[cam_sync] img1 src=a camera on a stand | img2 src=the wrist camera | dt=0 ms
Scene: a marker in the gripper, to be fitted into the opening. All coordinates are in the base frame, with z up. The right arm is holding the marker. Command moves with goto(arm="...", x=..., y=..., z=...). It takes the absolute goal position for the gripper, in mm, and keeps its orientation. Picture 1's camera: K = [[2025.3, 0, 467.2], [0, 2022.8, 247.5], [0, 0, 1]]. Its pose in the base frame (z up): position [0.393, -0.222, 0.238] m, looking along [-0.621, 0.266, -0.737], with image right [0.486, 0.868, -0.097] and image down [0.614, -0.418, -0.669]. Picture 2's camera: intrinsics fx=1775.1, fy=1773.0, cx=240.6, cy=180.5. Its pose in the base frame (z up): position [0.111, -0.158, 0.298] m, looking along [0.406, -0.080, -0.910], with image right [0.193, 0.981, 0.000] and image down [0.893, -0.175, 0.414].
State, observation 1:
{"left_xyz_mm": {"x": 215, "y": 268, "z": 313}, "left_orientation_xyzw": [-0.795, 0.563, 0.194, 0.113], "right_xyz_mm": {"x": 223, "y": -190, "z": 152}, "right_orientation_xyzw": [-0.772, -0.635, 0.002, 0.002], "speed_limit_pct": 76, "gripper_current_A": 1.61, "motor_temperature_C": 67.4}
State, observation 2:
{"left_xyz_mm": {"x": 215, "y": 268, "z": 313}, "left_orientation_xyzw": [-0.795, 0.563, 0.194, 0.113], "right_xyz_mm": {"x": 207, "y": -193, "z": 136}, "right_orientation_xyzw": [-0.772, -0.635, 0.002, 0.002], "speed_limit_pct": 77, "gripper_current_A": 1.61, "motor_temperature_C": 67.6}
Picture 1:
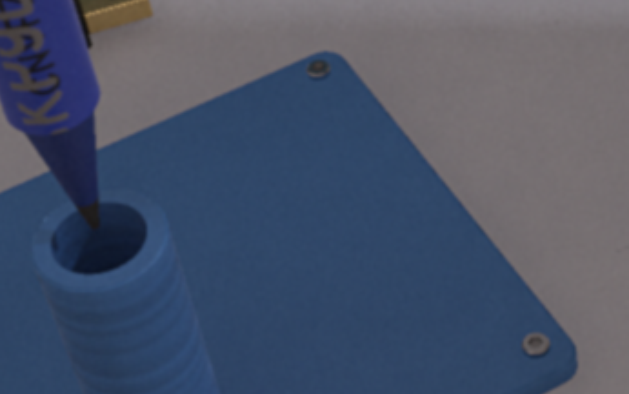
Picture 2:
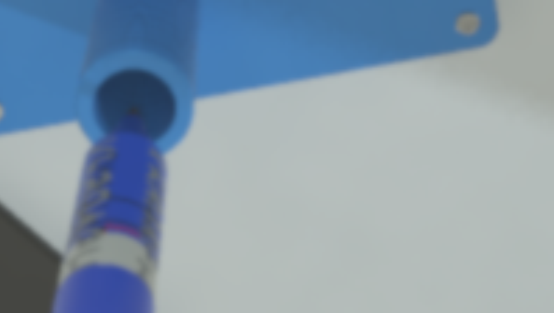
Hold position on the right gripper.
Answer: goto(arm="right", x=207, y=-193, z=136)
